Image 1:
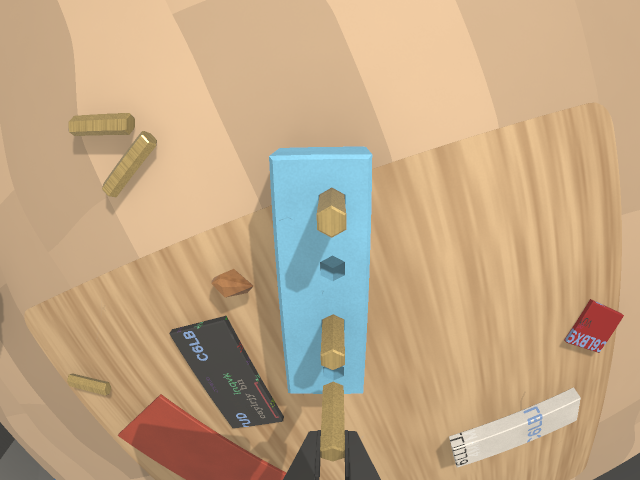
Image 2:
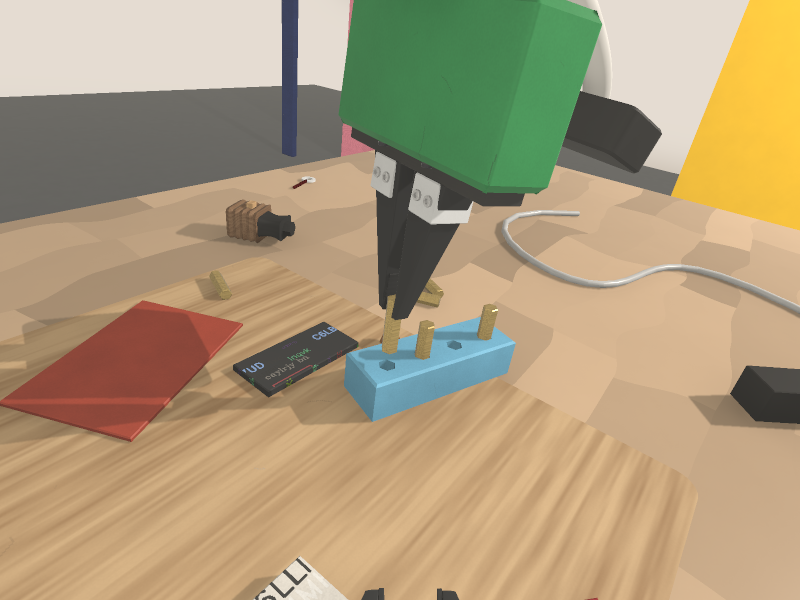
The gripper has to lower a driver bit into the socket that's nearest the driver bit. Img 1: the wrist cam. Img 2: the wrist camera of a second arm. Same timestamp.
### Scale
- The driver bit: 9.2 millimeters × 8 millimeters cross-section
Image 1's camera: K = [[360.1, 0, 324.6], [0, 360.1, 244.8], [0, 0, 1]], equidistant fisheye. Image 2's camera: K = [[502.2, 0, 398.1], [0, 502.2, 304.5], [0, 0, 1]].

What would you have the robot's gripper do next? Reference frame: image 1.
It's lined up and straight, so slide it straight in.
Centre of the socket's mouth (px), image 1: [333, 371]
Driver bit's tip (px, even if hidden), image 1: [333, 388]
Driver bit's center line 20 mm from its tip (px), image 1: [332, 427]
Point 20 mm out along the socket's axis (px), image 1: [333, 406]
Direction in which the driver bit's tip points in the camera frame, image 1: [0.02, -0.37, 0.93]
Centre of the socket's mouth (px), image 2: [387, 365]
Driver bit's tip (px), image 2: [389, 350]
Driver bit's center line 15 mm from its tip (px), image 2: [392, 326]
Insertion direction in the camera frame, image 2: [-0.12, 0.86, 0.50]
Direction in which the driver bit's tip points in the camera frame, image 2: [-0.12, 0.86, 0.50]
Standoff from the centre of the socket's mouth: 10.3 mm
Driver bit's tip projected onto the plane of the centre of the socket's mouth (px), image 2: [387, 365]
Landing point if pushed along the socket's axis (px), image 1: [333, 371]
